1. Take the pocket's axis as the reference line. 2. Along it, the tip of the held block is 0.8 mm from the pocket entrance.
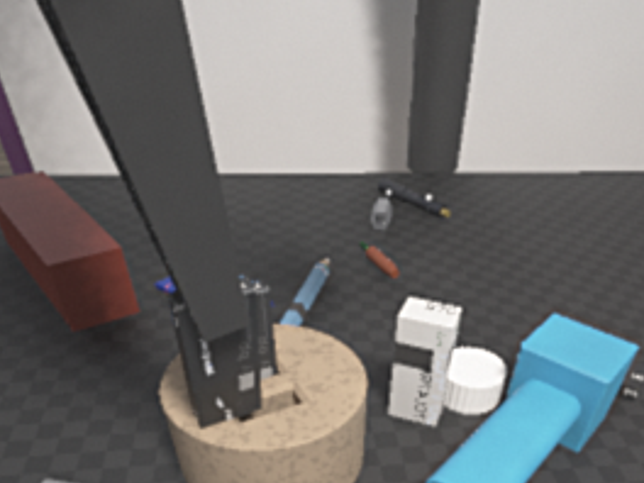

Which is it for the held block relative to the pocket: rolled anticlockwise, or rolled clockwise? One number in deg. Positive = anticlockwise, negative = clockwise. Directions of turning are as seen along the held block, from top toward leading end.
1
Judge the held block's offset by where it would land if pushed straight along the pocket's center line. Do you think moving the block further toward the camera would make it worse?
Yes
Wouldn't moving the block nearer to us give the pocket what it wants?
No
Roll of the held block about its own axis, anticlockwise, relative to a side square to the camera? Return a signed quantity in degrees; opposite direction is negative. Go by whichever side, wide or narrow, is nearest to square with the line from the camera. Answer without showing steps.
17
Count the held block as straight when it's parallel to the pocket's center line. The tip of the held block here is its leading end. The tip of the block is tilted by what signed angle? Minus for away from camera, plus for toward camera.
-10°
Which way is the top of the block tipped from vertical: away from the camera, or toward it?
toward
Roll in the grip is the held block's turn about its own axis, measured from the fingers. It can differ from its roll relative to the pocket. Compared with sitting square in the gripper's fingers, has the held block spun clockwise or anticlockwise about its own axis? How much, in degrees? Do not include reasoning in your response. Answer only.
2 deg anticlockwise
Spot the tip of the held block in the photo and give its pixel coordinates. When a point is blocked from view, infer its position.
x=228, y=412
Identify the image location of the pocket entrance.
x=267, y=401
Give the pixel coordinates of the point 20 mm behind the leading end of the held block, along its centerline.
x=222, y=372
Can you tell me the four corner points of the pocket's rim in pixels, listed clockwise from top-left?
x=229, y=403, x=292, y=384, x=303, y=399, x=239, y=419
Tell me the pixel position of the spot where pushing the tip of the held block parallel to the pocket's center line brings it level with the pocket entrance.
x=228, y=414
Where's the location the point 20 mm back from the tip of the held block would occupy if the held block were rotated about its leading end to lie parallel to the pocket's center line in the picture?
x=219, y=365
